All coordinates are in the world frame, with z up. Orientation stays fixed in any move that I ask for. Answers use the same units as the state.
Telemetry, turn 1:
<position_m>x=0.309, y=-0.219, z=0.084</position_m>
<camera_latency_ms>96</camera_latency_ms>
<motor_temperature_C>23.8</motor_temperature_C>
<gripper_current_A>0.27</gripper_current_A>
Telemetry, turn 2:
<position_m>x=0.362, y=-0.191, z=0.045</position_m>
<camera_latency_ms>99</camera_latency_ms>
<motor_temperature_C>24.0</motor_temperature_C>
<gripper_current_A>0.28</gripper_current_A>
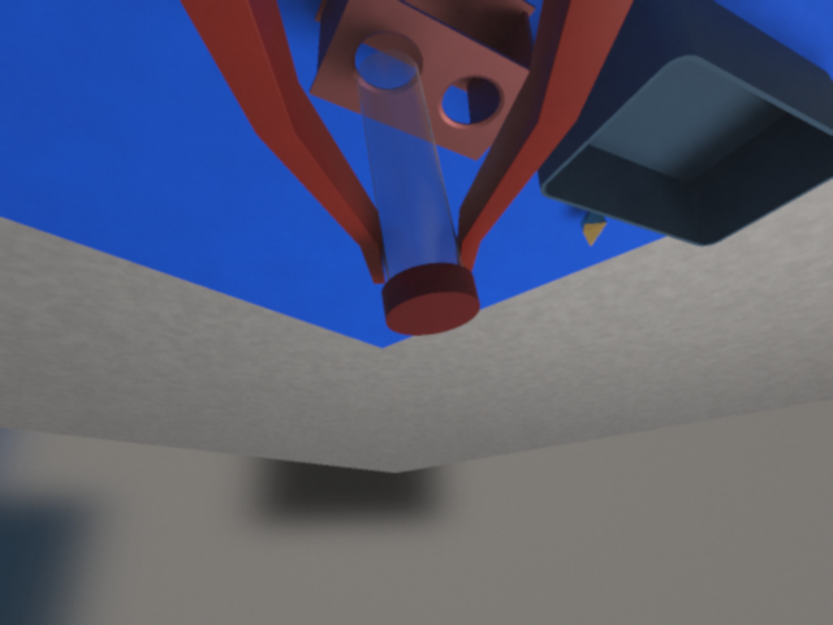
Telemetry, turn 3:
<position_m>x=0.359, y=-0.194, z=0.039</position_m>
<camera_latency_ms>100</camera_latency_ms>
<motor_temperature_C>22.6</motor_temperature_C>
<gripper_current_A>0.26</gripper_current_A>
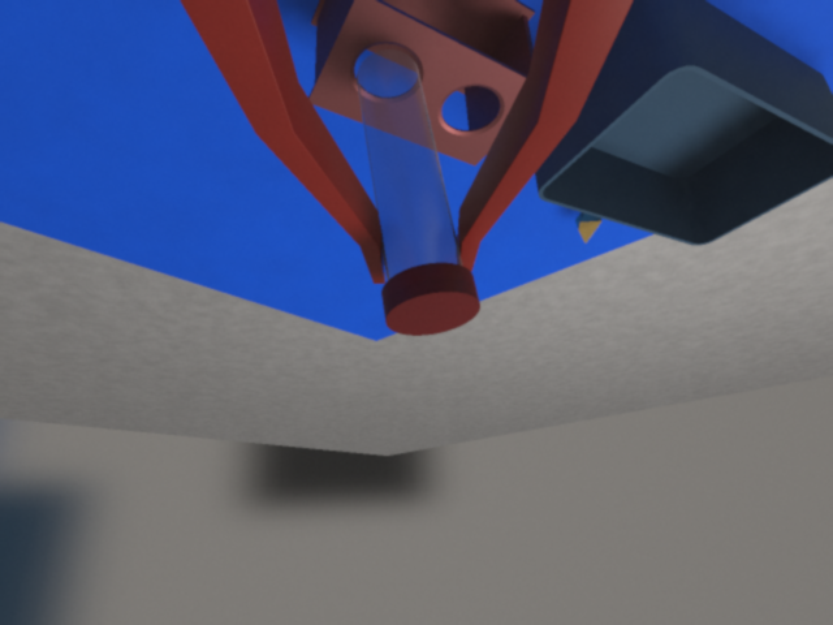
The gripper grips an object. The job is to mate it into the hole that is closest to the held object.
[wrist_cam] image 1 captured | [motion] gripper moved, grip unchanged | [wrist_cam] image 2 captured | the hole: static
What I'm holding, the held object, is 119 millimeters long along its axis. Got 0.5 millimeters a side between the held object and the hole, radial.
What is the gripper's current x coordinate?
0.359 m

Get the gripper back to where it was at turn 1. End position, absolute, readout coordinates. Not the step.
x=0.309, y=-0.219, z=0.084

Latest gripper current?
0.26 A
